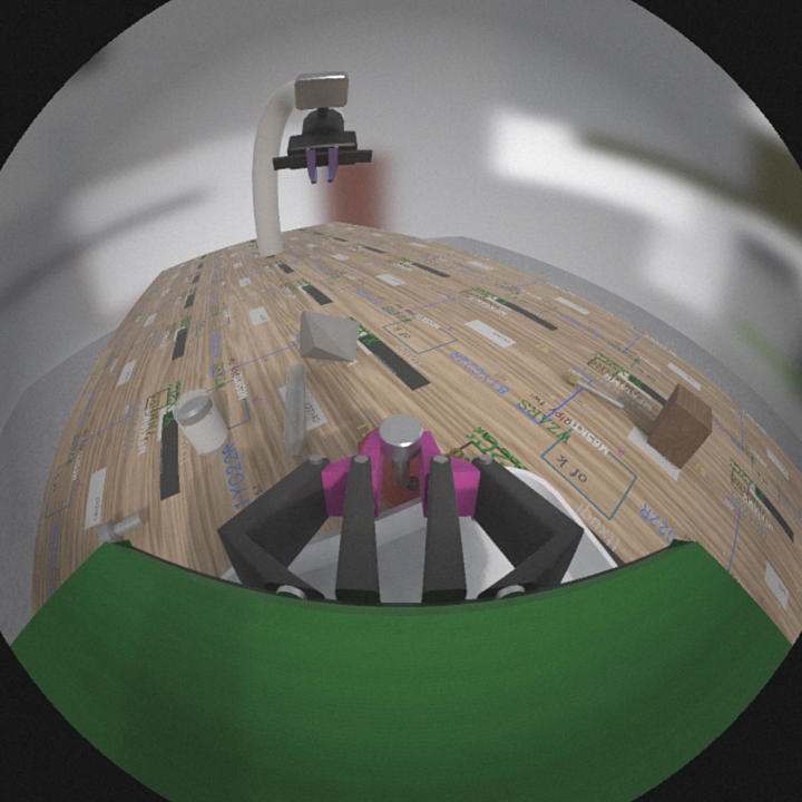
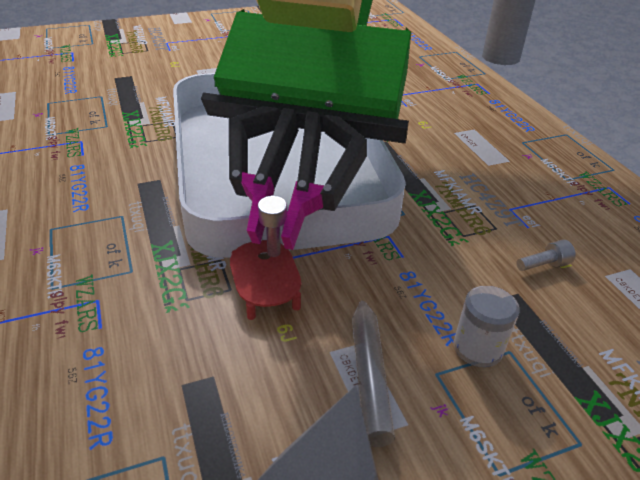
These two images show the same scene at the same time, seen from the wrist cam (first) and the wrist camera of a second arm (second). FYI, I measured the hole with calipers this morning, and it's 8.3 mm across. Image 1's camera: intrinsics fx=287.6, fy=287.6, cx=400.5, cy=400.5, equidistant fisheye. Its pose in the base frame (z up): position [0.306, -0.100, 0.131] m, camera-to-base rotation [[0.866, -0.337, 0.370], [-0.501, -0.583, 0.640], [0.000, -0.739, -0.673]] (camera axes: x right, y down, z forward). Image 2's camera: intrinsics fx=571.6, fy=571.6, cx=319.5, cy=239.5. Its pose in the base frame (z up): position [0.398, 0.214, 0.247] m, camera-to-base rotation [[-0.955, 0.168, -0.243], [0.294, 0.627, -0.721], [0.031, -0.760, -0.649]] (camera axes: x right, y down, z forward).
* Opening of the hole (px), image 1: (413, 483)
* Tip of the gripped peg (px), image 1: (400, 480)
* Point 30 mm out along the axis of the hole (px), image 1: (416, 444)
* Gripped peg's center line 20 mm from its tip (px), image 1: (400, 454)
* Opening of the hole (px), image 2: (264, 254)
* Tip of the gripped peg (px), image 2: (273, 252)
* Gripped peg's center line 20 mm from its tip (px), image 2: (273, 226)
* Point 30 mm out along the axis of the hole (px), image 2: (262, 216)
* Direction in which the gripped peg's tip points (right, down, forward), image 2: [-0.03, 0.76, 0.65]
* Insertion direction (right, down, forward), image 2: [-0.03, 0.76, 0.65]
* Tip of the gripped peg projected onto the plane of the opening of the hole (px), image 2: (274, 256)
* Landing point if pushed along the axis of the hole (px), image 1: (400, 483)

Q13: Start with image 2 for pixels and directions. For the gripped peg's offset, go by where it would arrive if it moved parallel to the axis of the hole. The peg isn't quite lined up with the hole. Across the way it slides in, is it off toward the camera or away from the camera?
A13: toward

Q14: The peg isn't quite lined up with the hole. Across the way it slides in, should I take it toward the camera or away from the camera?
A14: away

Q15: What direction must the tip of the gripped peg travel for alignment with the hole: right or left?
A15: Left

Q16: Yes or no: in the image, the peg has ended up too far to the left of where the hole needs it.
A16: No
